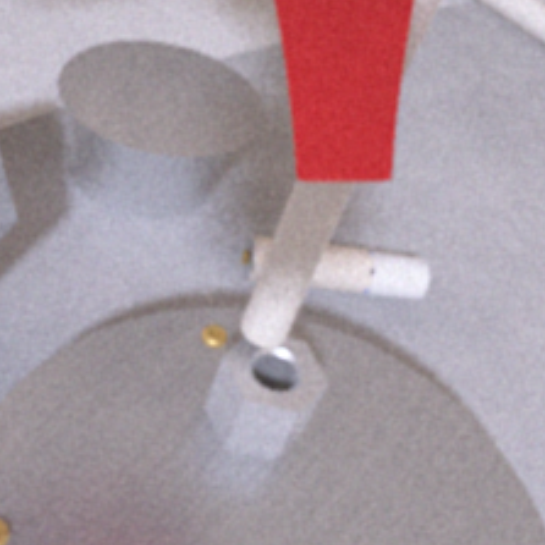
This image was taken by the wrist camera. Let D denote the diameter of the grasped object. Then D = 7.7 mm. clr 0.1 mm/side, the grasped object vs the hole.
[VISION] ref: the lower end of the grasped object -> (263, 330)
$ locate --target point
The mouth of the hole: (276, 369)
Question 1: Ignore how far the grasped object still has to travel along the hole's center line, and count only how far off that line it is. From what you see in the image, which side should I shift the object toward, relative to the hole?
The right
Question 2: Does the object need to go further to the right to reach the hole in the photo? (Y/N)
Y
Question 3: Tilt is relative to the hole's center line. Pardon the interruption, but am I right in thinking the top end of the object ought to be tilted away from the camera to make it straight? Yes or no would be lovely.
No
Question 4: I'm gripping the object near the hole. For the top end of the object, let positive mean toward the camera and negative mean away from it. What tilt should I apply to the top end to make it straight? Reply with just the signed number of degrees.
2
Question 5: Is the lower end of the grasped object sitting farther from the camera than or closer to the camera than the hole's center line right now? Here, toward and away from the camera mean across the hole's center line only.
Farther
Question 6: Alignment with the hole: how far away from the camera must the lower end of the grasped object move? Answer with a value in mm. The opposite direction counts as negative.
-5
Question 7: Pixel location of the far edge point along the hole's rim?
(283, 353)
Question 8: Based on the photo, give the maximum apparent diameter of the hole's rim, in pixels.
48
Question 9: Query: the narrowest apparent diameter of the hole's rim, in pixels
35
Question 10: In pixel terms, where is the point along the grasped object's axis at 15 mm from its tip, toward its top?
(291, 263)
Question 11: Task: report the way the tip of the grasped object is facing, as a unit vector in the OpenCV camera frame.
[-0.34, 0.56, 0.75]
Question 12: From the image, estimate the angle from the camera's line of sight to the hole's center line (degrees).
43
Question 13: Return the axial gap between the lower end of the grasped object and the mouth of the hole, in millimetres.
3
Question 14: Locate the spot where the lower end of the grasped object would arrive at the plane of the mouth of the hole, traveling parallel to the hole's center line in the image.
(259, 340)
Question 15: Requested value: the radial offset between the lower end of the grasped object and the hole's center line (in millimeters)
6
